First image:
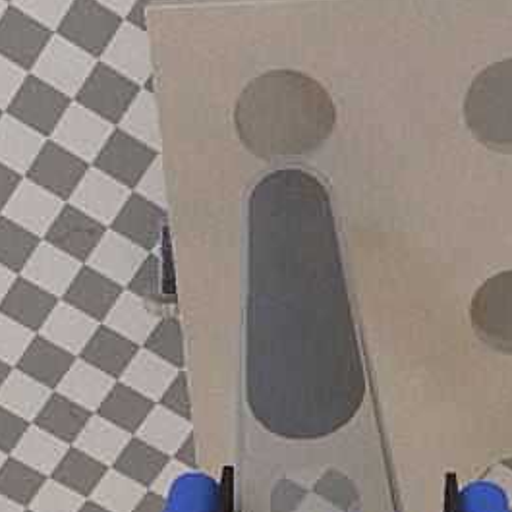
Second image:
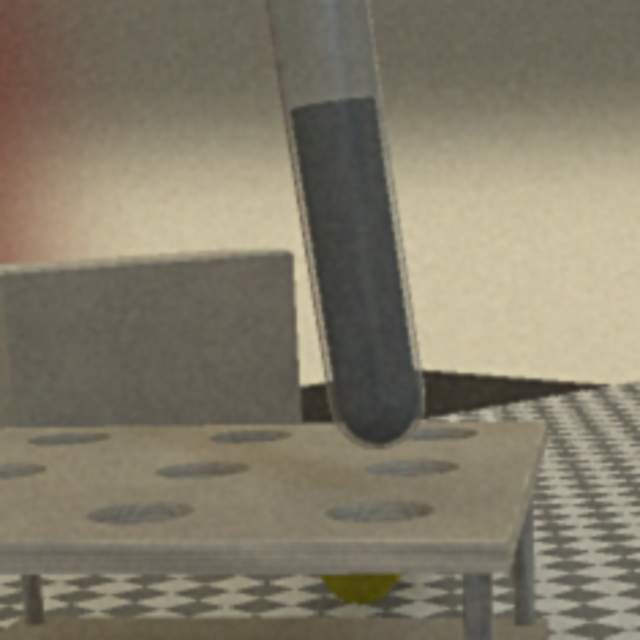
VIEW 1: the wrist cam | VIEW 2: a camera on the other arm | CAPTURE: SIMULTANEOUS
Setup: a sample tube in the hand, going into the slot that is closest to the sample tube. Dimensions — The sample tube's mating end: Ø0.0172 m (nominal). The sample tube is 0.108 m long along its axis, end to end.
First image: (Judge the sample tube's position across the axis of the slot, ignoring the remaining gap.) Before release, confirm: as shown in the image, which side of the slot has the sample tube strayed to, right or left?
Right
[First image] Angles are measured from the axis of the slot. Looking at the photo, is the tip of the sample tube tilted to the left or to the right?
To the left.
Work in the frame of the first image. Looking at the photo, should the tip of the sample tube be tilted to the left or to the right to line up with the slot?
To the right.
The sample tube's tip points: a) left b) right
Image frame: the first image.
a
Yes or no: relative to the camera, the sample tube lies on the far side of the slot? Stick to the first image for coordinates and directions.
Yes
